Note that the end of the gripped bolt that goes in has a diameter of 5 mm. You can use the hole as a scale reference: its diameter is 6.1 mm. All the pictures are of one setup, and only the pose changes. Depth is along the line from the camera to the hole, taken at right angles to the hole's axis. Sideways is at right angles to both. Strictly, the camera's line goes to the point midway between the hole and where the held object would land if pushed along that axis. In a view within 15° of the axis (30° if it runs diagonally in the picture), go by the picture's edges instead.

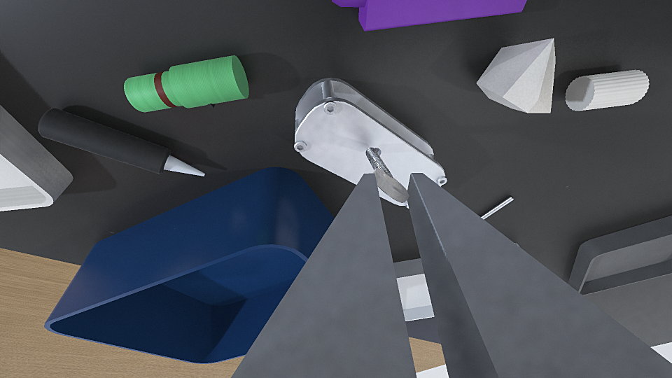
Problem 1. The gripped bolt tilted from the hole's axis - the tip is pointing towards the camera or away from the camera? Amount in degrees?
away, 16°

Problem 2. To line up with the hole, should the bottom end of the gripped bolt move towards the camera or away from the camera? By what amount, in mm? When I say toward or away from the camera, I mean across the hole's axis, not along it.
away, 4 mm

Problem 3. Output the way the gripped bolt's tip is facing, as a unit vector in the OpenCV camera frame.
[-0.12, -0.48, 0.87]

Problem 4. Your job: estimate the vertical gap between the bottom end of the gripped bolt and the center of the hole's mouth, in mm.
4 mm

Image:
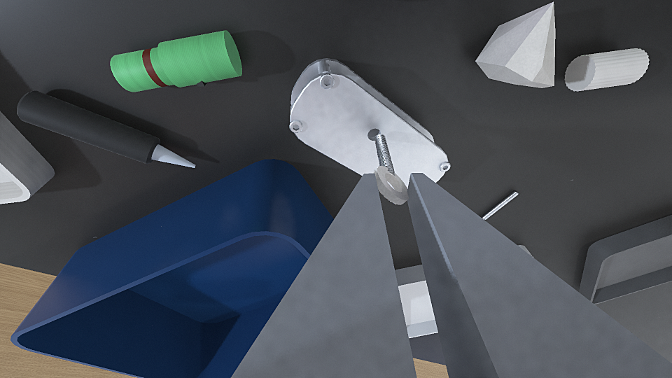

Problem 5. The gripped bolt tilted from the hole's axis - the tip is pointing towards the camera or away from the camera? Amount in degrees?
away, 3°

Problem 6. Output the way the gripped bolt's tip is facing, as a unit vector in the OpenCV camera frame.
[-0.01, -0.65, 0.76]

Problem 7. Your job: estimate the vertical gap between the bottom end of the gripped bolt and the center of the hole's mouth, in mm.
4 mm

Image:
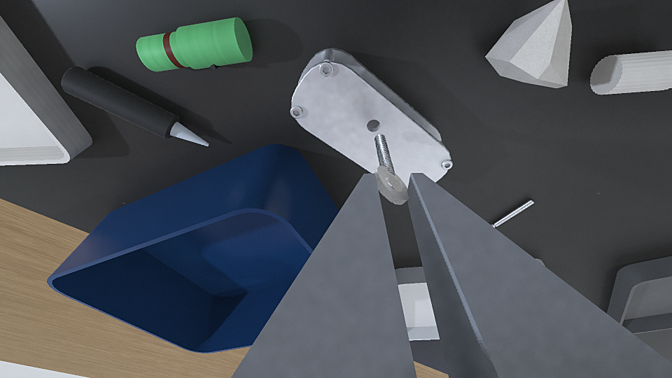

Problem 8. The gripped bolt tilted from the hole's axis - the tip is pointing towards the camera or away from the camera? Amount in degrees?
0°

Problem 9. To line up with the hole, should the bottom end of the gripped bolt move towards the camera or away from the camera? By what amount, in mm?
towards, 3 mm

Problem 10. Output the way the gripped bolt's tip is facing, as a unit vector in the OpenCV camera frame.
[-0.01, -0.65, 0.76]

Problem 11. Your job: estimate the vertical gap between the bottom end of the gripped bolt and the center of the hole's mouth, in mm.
8 mm

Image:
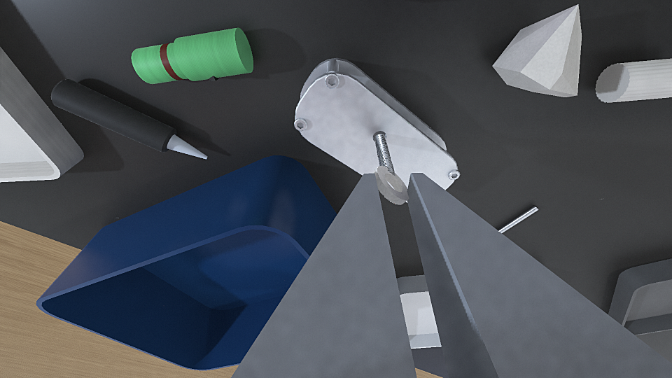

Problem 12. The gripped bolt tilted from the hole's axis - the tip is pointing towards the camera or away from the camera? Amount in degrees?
0°

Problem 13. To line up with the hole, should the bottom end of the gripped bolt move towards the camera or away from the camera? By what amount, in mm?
0 mm

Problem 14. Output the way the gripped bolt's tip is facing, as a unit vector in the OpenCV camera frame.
[-0.01, -0.65, 0.76]

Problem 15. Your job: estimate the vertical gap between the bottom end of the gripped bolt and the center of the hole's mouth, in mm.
1 mm

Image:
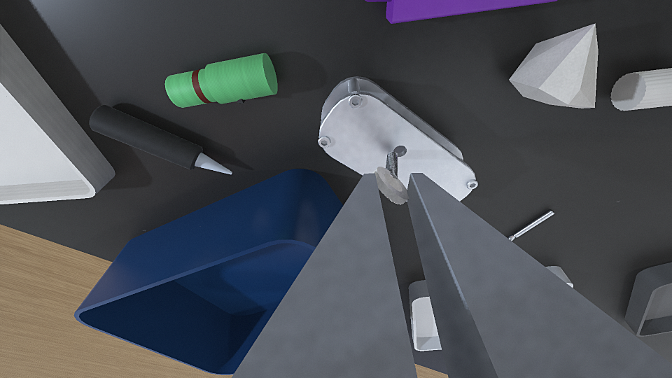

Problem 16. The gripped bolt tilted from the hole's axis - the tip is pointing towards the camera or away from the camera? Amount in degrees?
away, 18°

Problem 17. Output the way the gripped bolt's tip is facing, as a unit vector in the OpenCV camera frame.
[0.19, -0.43, 0.88]

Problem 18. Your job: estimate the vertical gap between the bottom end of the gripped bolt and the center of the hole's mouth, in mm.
3 mm

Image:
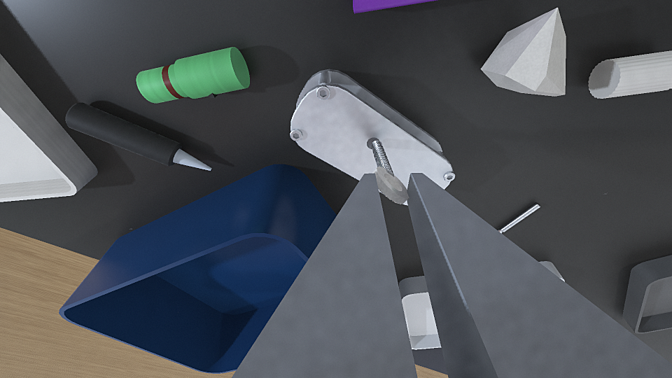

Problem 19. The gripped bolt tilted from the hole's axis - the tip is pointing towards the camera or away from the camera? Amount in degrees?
away, 5°

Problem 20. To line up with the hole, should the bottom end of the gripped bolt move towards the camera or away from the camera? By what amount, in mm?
away, 1 mm

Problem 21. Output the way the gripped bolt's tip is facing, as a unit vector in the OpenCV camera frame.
[-0.04, -0.57, 0.82]

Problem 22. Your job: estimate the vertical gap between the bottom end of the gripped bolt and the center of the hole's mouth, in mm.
3 mm

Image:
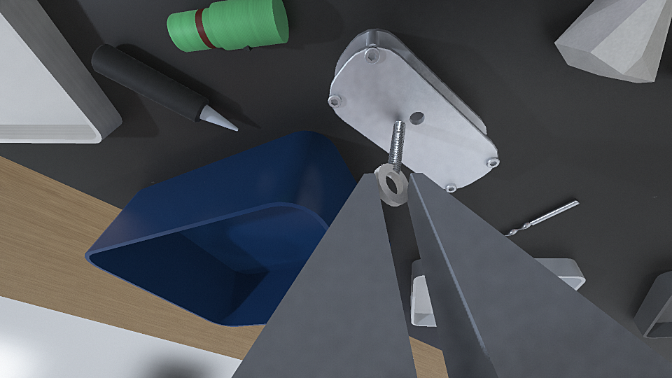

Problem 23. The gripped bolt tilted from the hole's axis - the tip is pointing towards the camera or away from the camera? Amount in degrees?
towards, 5°

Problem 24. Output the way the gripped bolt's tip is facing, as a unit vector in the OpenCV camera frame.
[0.21, -0.79, 0.58]

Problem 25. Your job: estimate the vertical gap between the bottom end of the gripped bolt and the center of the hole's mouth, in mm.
2 mm

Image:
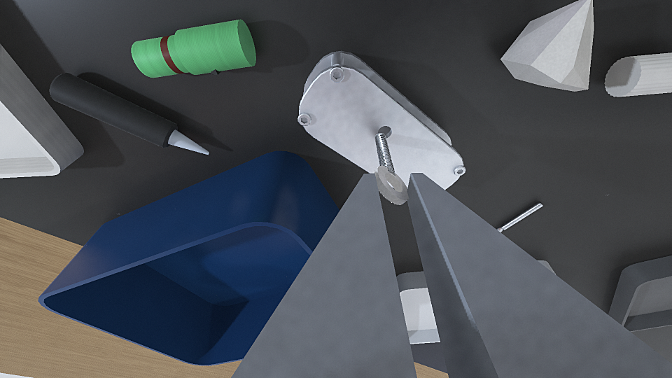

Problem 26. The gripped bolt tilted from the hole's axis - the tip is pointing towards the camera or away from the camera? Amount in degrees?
0°

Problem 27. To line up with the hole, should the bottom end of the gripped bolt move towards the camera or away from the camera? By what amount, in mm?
towards, 1 mm

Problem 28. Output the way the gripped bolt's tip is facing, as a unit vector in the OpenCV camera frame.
[-0.01, -0.66, 0.75]

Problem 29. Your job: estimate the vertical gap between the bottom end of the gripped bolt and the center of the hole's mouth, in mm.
1 mm
